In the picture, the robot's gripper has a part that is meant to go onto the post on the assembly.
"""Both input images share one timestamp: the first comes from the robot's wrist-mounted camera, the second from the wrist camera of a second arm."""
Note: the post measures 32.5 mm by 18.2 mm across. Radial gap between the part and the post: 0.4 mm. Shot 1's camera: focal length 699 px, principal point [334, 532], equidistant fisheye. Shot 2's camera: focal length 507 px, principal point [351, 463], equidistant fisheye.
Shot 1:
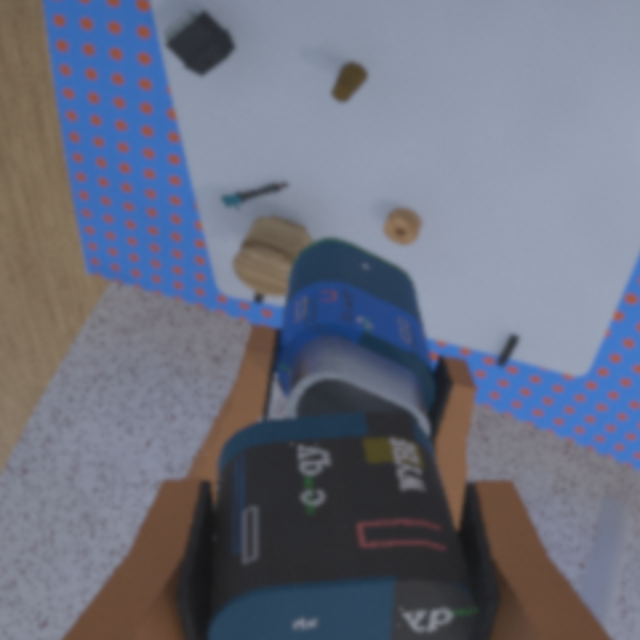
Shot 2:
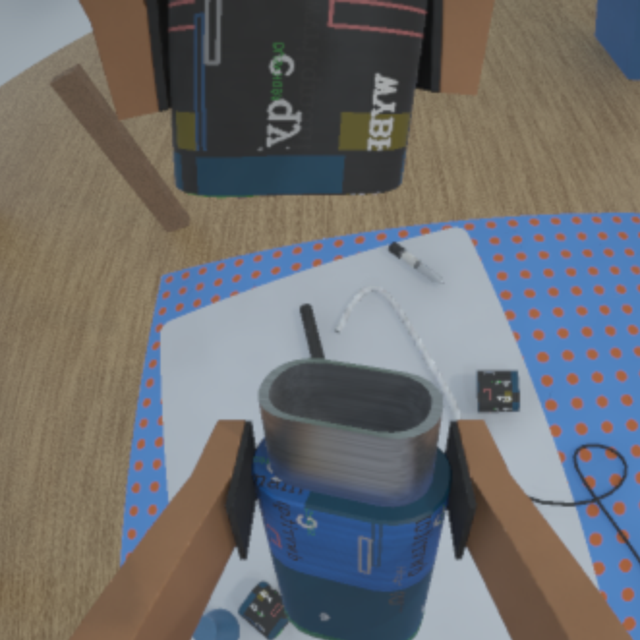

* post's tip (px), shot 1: [358, 421]
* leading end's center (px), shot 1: [325, 465]
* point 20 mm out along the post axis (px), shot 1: [360, 478]
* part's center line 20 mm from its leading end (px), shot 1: [336, 555]
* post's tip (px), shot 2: [349, 394]
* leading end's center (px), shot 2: [289, 175]
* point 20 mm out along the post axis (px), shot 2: [347, 289]
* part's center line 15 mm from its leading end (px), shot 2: [293, 85]
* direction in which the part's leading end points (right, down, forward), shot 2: [-0.09, 0.67, 0.74]
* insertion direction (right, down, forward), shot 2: [0.01, 0.70, 0.72]
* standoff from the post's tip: 35 mm
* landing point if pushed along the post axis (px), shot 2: [302, 353]
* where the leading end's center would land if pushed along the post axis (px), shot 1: [328, 363]
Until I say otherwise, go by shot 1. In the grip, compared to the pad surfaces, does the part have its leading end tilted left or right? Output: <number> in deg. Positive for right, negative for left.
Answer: -5.1
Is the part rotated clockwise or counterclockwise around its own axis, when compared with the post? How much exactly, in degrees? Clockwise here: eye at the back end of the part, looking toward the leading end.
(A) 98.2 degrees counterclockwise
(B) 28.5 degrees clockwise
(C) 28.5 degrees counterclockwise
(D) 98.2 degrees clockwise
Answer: C
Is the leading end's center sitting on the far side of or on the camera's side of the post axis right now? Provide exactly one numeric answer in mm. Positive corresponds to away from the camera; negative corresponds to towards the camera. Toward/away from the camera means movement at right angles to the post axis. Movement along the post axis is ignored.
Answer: -15
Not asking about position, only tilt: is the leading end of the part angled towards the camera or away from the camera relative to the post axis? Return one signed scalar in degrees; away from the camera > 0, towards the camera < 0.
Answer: -3.2
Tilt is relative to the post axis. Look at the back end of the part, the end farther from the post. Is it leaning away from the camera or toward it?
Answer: Away
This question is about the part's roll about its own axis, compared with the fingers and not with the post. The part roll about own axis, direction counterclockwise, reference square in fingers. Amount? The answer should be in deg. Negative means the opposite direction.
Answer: 1.4
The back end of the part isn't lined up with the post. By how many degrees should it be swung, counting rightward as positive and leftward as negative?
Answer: -5.1°
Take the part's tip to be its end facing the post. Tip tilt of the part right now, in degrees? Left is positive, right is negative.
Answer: +5.1°
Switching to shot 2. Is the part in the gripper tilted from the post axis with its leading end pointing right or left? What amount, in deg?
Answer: 5.4 degrees left
